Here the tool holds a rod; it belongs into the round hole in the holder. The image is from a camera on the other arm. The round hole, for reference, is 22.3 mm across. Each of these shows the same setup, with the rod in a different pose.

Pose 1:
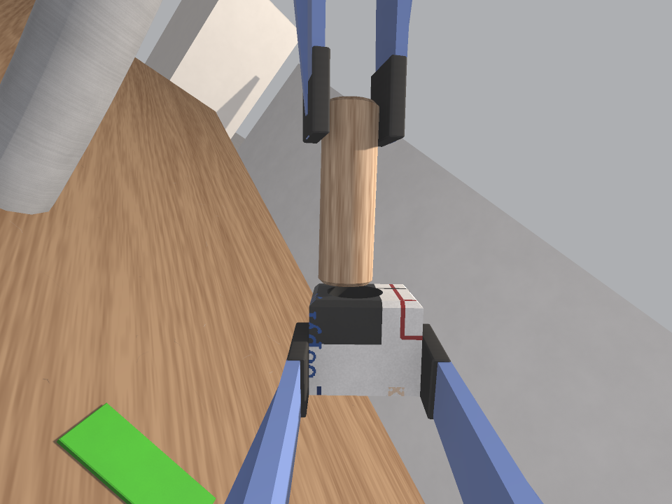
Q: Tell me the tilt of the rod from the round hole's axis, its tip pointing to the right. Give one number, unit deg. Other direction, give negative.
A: -1
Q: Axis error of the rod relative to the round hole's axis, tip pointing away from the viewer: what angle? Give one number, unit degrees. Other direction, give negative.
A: 0
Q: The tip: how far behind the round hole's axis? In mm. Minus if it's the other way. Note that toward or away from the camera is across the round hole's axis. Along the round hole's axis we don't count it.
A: 1
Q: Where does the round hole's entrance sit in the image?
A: (354,291)
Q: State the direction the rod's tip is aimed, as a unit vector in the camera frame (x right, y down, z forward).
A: [-0.03, 0.99, 0.12]

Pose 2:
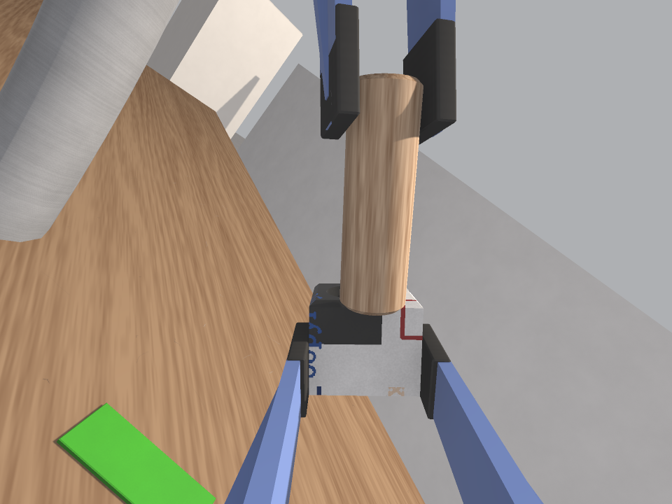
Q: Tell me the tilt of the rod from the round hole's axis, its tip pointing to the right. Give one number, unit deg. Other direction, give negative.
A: -2
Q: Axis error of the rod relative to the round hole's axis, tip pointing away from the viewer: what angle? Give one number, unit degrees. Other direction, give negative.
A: 7
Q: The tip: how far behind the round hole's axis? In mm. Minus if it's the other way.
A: -23
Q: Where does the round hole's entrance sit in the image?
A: (354,291)
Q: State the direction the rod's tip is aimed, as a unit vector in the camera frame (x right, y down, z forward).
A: [-0.03, 0.97, 0.24]

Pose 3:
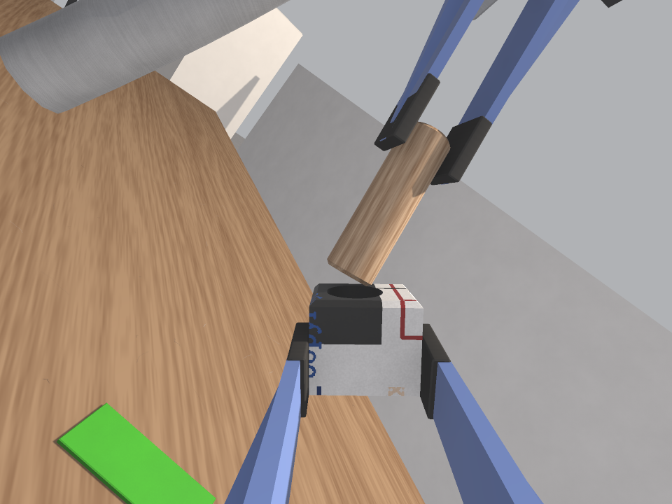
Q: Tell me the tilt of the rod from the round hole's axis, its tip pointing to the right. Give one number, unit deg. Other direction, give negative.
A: -29
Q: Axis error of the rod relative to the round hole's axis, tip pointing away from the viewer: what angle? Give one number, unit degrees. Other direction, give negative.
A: -10
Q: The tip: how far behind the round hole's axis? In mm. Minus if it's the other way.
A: 9
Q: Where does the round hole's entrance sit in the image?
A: (354,291)
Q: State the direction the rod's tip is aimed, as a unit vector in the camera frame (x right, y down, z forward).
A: [-0.50, 0.86, -0.02]

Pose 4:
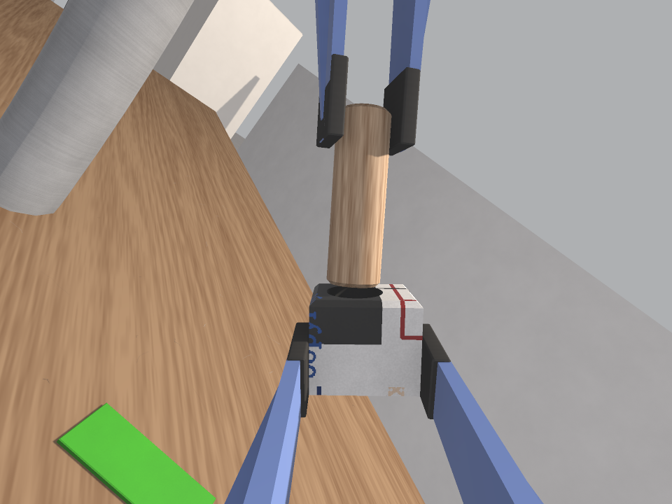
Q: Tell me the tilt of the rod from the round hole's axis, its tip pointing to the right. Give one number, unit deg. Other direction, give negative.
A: -3
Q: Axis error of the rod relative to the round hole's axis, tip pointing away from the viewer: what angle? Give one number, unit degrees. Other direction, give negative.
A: -4
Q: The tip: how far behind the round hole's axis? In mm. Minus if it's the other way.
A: 3
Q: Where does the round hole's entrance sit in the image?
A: (354,291)
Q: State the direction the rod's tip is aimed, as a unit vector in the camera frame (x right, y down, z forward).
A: [-0.06, 1.00, 0.06]

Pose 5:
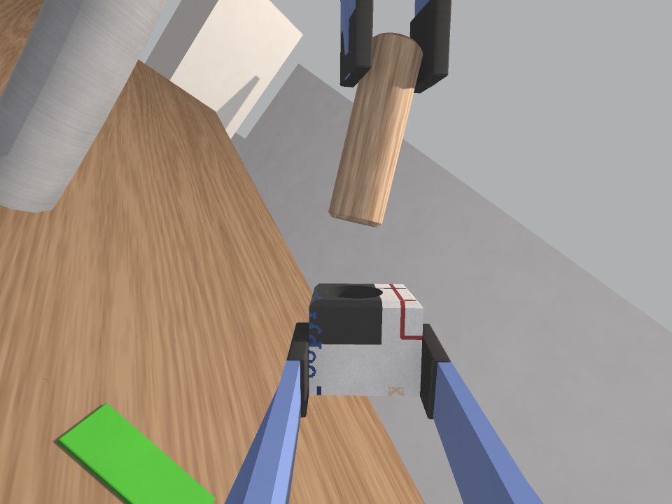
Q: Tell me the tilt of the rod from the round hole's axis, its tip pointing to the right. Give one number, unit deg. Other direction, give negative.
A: -12
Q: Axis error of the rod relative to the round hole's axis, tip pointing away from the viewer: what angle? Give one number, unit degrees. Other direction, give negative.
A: -4
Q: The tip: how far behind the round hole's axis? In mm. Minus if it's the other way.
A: 2
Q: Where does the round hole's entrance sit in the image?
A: (354,291)
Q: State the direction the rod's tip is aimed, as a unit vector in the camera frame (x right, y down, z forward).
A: [-0.23, 0.97, 0.06]

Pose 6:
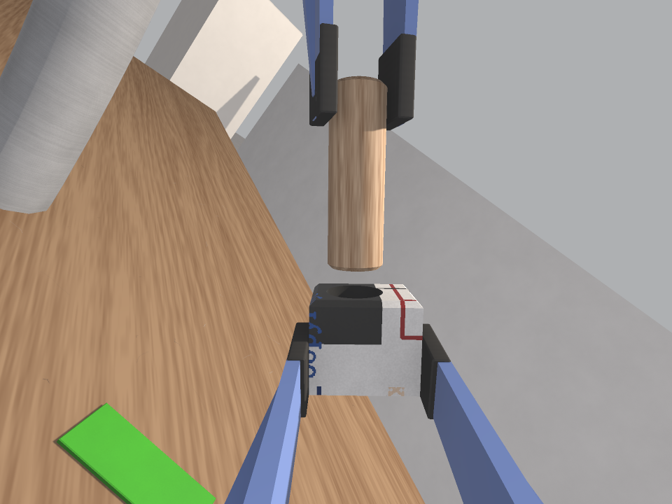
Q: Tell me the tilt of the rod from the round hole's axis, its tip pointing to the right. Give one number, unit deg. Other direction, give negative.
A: 0
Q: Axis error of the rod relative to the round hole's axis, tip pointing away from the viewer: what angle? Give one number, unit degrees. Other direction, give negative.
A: 0
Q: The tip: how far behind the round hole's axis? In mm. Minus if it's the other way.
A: 0
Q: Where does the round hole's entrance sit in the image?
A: (354,291)
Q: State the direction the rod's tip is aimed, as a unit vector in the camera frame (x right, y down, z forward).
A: [-0.01, 0.99, 0.12]

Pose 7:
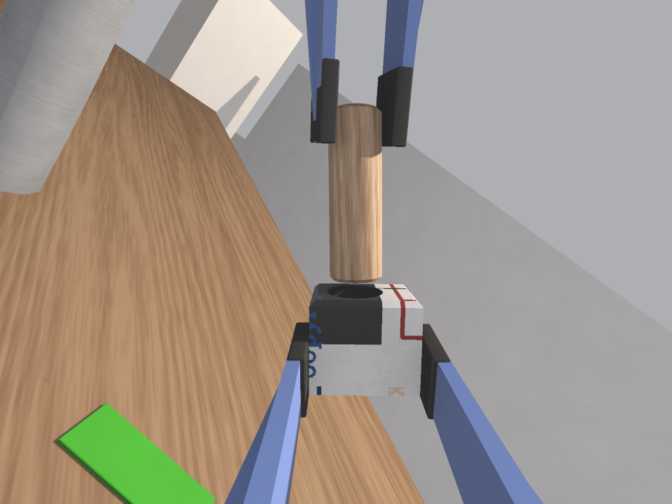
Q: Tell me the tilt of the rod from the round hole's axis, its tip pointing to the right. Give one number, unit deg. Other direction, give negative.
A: 1
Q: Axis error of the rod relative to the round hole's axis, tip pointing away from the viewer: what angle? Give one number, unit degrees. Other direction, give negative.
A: -1
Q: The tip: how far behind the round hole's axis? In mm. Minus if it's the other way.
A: 9
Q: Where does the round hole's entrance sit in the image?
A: (354,291)
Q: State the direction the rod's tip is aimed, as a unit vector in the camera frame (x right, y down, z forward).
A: [0.01, 0.99, 0.10]

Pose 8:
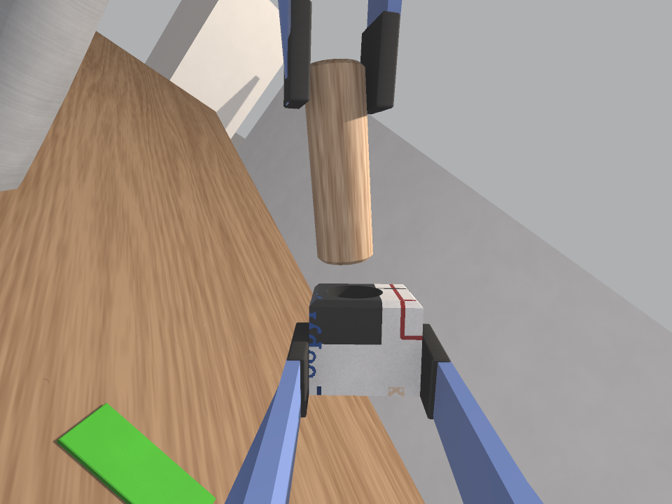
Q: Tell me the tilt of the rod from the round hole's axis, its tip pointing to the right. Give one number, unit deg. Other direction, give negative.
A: 4
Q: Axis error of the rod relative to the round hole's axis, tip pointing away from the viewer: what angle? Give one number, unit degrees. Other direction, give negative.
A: 8
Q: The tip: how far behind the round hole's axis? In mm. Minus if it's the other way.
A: -1
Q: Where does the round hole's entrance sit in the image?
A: (354,291)
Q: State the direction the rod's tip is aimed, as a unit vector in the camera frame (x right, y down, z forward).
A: [0.07, 0.97, 0.25]
